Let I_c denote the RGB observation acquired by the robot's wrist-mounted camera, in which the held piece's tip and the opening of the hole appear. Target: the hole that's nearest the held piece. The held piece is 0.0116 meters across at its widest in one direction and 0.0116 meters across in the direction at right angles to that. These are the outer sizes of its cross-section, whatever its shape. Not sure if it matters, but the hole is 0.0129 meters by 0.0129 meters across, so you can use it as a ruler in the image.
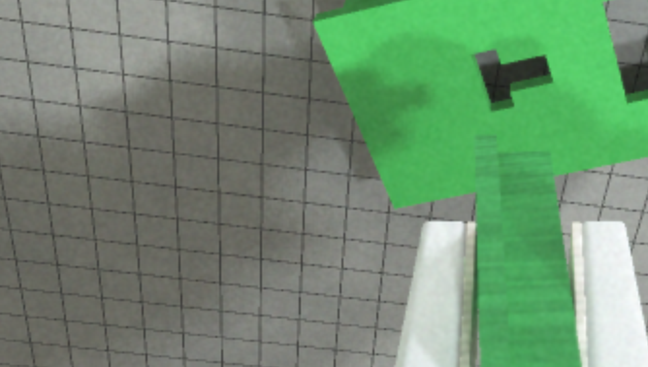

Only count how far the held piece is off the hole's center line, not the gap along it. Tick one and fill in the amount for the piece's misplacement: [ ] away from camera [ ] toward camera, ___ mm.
Toward camera, 0.7 mm
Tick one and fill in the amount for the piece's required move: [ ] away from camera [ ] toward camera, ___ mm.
Away from camera, 0.7 mm
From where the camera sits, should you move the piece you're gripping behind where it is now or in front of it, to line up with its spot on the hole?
Behind
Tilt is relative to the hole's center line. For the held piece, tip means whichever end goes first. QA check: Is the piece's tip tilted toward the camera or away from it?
The tip is tilted 1.8° away from the camera.
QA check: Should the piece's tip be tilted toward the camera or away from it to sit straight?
The tip should be tilted 1.8° toward the camera.
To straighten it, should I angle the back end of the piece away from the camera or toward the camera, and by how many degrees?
Away from the camera, 1.8 degrees
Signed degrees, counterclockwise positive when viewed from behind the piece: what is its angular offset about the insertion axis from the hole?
-14.6
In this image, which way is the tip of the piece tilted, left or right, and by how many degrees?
Left, 3.4 degrees
